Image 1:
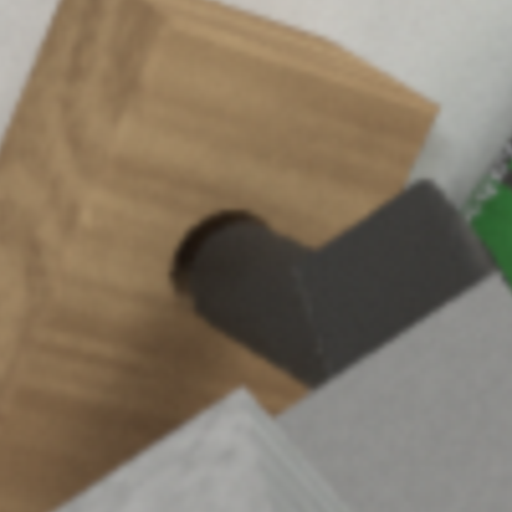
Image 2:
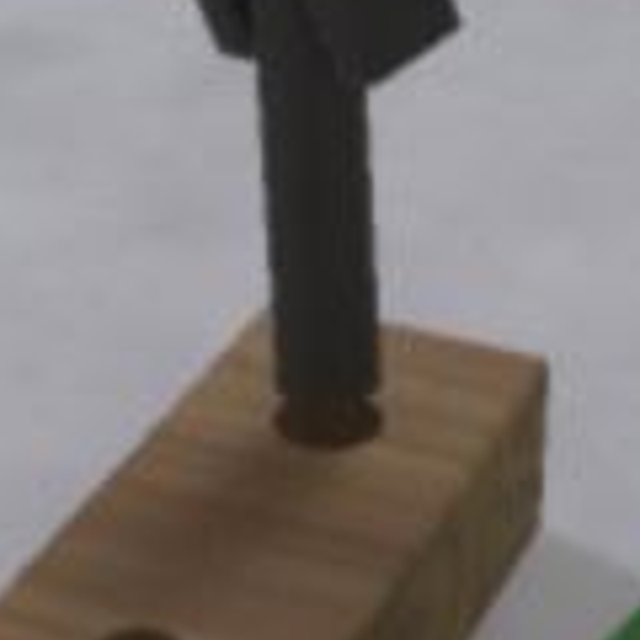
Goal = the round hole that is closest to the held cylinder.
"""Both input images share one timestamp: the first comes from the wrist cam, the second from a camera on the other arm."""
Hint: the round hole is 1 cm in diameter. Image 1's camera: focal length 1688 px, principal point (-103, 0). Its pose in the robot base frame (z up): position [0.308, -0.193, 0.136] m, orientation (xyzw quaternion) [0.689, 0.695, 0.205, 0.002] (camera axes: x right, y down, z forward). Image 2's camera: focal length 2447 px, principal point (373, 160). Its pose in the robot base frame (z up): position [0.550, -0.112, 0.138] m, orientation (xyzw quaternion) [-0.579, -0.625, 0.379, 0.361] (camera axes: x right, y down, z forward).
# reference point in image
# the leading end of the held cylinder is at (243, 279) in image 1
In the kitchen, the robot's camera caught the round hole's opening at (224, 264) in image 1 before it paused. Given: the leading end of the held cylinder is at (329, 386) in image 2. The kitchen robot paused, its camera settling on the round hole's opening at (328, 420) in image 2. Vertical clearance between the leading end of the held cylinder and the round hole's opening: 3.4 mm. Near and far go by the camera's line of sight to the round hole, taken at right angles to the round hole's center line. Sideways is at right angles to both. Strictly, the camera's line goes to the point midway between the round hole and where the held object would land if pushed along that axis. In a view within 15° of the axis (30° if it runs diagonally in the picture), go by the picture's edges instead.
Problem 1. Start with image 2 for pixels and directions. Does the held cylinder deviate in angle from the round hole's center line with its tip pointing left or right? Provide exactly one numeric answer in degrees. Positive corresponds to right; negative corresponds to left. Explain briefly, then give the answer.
Tip at (329, 386)
20 mm back along its center line: (316, 164)
If it were straight, that would be at (330, 183)
The difference has a component of 14.0 px left
At about 11.77 px/mm, that's 14.0 / 11.77 = 1.2 mm
Its back end leans asin(1.2 / 20) = 3° that way, so its tip points right
So: 3
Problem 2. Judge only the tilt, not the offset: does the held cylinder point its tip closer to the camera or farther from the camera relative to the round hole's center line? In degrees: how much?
closer, 14°
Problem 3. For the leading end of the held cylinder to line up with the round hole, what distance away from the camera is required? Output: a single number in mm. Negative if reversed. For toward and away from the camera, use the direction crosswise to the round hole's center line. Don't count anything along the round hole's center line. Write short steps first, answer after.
Image 2: tip at (329, 386), round hole at (328, 420)
Image 1: tip at (243, 279), round hole at (224, 264)
Let g be the gap along the axis, d the offset away from image 2's camera, and s the offset to the right in image 2
s ≈ 0.0 mm
In image 2 it looks 3.0 mm out along the axis: 0.84 g + 0.54 d = 3.0
In image 1 it looks 2.0 mm out along the axis: 0.61 g - 0.58 d + 0.54 s = 2.0
Solving: g = 3.5 mm, d = 0.2 mm
So: -0.2
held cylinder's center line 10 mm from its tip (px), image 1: (296, 308)
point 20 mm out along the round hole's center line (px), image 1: (348, 381)
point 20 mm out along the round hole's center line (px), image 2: (329, 220)
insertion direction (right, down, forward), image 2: [-0.01, 0.89, 0.45]
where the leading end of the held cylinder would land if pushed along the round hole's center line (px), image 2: (329, 418)
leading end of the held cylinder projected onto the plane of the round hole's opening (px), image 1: (224, 261)
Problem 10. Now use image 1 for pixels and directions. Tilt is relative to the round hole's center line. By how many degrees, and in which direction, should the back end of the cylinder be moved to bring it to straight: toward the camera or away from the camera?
13°, away from the camera
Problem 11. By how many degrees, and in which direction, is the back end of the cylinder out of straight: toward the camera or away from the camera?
13°, toward the camera
